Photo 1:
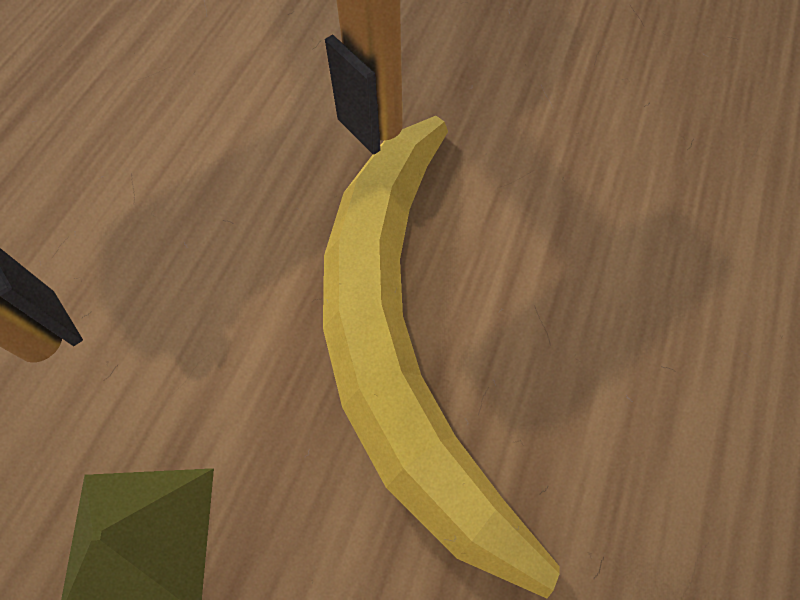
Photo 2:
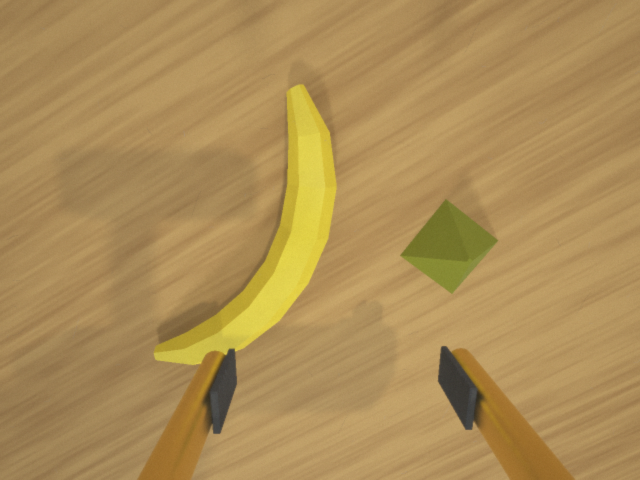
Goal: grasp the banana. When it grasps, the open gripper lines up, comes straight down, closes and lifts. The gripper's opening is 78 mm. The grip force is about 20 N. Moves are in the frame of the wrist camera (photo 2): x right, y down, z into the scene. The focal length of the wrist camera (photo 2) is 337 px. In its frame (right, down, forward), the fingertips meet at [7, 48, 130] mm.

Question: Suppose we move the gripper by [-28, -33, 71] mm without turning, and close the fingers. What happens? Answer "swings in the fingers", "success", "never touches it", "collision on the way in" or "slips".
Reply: success

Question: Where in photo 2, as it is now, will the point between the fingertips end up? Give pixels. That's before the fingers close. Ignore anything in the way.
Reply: [284, 264]

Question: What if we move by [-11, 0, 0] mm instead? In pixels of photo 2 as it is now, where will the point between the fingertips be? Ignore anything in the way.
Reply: [309, 364]

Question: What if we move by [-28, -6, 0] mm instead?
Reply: [266, 347]

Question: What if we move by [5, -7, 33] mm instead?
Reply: [345, 325]

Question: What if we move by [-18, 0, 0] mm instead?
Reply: [292, 363]

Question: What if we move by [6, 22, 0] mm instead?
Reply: [355, 423]

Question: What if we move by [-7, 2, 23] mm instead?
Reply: [319, 350]

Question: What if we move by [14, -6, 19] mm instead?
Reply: [367, 334]

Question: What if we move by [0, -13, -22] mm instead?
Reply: [342, 348]
